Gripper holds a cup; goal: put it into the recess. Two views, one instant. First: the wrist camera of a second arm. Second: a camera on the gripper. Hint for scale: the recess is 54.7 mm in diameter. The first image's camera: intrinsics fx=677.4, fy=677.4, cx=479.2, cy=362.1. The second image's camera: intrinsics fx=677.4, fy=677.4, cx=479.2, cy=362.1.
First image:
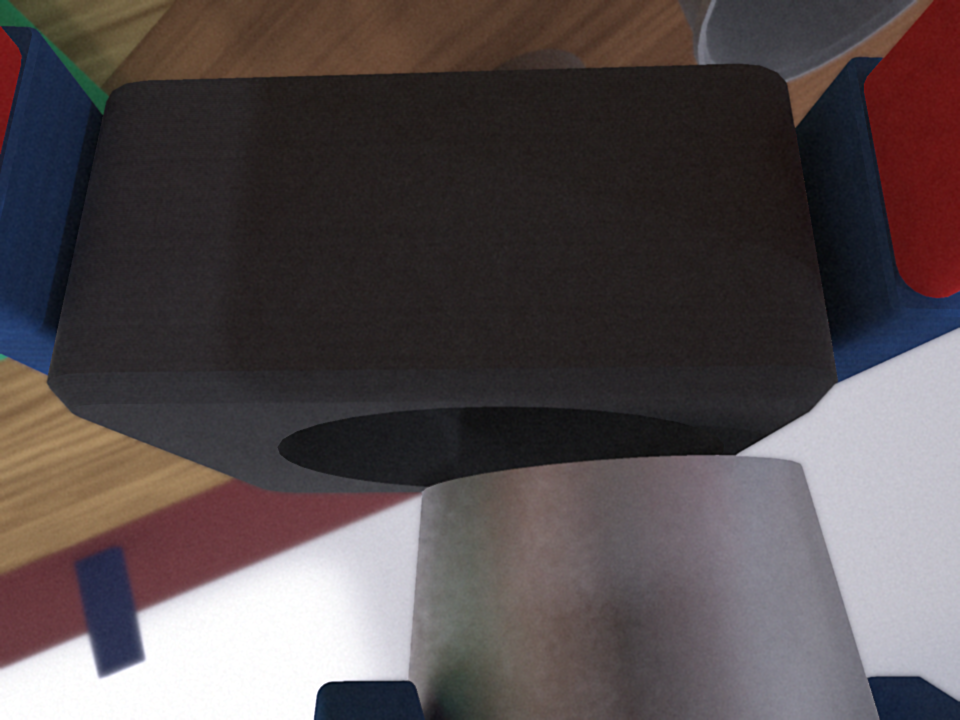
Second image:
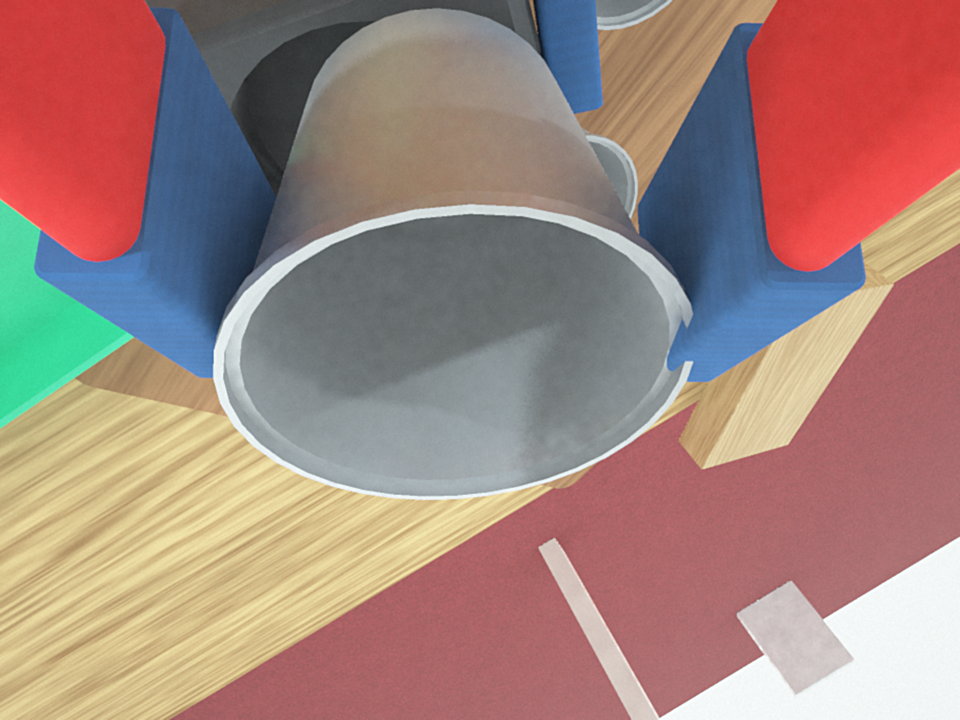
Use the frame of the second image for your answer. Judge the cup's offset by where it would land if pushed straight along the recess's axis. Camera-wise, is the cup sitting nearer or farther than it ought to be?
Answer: nearer
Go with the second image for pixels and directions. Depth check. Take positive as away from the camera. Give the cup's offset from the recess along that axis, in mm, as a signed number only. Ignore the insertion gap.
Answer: -10.8
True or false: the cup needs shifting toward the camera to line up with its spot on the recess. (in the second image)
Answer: False
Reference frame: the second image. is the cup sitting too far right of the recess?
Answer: yes
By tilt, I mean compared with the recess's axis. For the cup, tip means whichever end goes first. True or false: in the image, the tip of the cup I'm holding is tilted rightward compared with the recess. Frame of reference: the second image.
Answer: False
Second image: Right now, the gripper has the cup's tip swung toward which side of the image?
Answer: Left
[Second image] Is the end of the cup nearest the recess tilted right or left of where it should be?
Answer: left
